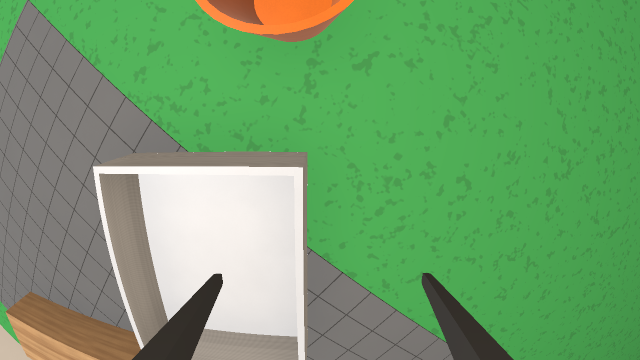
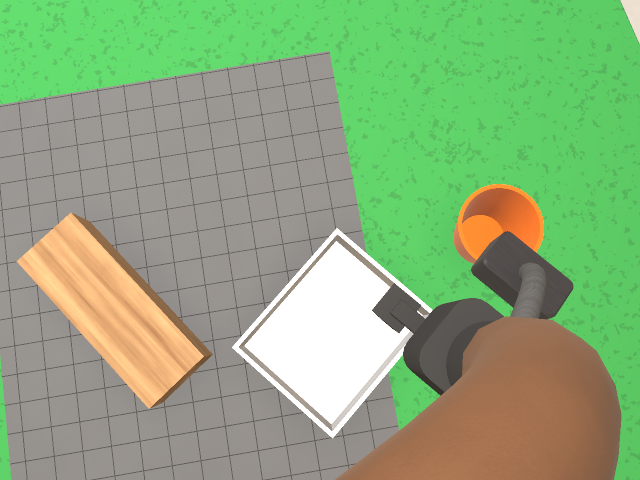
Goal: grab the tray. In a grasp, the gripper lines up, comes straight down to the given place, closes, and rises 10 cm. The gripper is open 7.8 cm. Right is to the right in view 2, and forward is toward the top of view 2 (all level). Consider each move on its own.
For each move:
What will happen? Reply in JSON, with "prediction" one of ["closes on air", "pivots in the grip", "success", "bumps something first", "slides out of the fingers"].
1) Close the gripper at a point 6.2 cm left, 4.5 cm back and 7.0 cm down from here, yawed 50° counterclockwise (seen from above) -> {"prediction": "bumps something first"}
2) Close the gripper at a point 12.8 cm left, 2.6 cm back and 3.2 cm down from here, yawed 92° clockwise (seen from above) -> {"prediction": "closes on air"}
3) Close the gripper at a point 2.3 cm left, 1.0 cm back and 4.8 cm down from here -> {"prediction": "success"}
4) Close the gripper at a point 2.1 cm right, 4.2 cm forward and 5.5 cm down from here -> {"prediction": "closes on air"}
